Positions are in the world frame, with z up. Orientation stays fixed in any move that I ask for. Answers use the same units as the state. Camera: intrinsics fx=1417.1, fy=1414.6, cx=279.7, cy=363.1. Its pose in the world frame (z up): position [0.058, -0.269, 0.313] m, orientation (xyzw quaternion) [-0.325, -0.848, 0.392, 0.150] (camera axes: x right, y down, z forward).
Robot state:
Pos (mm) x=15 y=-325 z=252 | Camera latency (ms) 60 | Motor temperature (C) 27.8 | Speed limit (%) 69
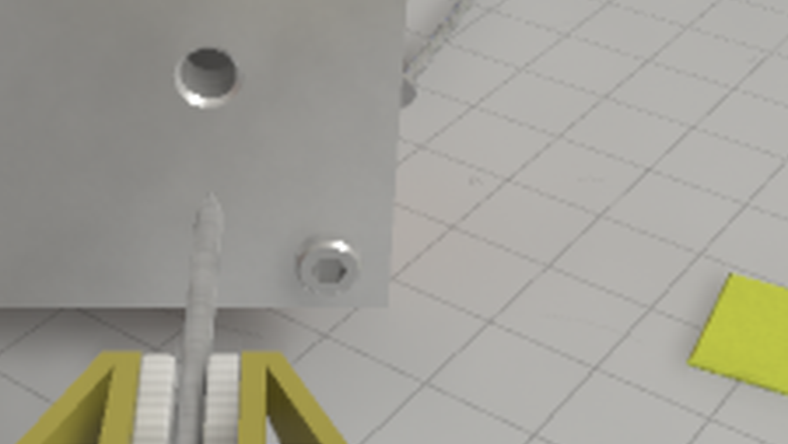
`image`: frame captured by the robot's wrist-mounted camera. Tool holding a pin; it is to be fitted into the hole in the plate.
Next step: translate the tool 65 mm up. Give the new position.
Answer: x=15 y=-325 z=317
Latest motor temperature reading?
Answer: 27.8 C
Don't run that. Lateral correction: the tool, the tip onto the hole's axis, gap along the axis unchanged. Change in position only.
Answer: x=0 y=0 z=4
